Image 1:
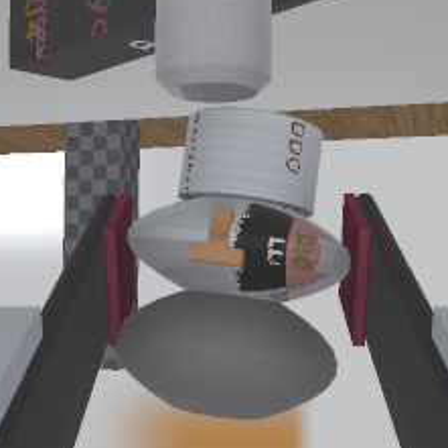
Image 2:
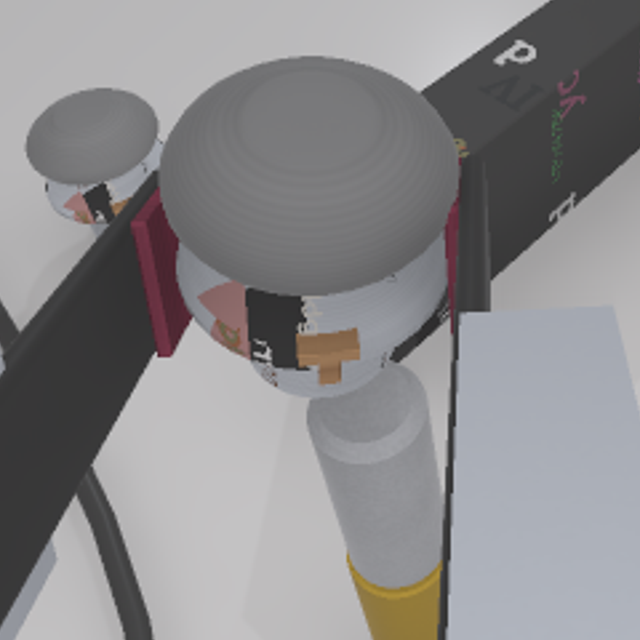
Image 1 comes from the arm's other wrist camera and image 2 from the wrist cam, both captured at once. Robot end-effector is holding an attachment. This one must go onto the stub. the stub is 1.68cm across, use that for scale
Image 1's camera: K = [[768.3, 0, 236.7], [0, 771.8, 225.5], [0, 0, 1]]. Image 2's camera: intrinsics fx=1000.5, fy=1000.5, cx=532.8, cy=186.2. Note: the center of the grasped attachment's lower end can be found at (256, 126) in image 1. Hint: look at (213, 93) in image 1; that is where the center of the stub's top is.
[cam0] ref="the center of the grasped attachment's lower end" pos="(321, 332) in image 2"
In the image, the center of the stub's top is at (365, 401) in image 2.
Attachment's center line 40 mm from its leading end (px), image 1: (220, 385)
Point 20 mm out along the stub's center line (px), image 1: (212, 232)
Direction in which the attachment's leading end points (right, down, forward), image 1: [0.14, -0.98, 0.11]
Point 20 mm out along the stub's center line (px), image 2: (345, 314)
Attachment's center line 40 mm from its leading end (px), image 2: (312, 139)
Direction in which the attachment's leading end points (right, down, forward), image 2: [-0.13, 0.65, 0.75]
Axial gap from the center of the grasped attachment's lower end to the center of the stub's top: 3.0 mm
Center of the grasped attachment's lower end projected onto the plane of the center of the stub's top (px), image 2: (325, 344)
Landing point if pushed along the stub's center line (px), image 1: (256, 107)
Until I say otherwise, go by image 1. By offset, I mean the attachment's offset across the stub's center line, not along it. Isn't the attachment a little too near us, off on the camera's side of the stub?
No
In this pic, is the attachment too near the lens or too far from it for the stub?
Too far
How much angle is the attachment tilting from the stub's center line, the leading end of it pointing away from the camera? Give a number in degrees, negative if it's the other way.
3
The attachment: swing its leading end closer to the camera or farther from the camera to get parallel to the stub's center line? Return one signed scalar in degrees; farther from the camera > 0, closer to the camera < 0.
-3
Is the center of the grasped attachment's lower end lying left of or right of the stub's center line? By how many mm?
Right, 6.4 mm
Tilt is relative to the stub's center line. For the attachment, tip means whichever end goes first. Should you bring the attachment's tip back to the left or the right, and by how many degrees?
The left, 8°
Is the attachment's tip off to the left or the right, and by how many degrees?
The right, 8°
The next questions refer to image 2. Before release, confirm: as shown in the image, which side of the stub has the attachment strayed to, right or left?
Left
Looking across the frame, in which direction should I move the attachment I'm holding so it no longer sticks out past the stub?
To the right.
